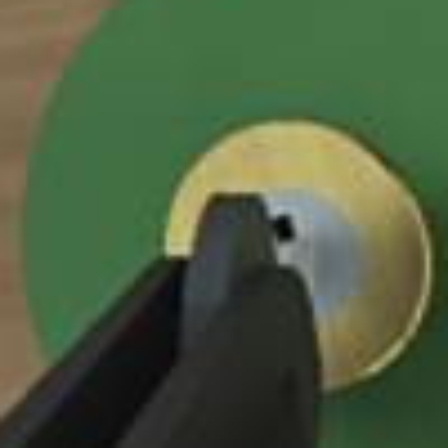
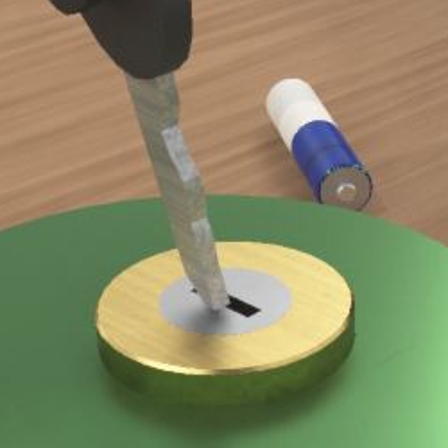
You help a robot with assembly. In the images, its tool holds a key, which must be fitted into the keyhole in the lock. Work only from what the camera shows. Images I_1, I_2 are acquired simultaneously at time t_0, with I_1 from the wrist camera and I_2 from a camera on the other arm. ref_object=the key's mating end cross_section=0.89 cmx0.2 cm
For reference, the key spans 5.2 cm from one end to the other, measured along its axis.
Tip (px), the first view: (305, 248)
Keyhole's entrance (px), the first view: (292, 257)
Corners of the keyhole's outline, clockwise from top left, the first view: (270, 217), (290, 213), (314, 297), (294, 301)
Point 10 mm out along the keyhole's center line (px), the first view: (262, 263)
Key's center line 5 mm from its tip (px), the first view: (298, 258)
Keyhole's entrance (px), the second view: (225, 300)
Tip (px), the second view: (216, 303)
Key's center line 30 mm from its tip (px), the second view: (138, 39)
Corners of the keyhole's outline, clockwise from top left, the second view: (190, 291), (204, 283), (262, 310), (248, 318)
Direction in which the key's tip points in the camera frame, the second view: [0.18, 0.84, 0.51]
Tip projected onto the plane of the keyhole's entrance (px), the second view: (217, 309)
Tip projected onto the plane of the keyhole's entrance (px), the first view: (307, 248)

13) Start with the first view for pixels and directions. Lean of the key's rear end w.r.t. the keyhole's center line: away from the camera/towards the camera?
Towards

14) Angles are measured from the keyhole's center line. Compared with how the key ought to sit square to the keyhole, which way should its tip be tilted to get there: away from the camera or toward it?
Toward it

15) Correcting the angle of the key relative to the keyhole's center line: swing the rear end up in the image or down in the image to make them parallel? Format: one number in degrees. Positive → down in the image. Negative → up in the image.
-10

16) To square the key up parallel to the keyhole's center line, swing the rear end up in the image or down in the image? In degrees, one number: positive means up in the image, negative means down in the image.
10

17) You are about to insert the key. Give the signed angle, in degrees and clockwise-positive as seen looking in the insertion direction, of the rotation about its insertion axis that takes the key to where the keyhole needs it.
-16°

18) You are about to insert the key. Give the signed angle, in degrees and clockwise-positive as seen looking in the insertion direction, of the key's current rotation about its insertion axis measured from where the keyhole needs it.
+16°

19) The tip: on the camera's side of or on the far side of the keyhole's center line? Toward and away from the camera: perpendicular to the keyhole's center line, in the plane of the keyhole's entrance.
Camera's side

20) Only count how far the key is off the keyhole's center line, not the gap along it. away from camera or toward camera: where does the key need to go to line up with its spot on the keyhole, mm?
away from camera, 1.9 mm

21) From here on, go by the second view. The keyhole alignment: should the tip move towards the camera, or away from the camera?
Away

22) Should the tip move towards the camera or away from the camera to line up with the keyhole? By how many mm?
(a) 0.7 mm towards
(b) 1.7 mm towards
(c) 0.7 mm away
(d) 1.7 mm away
d
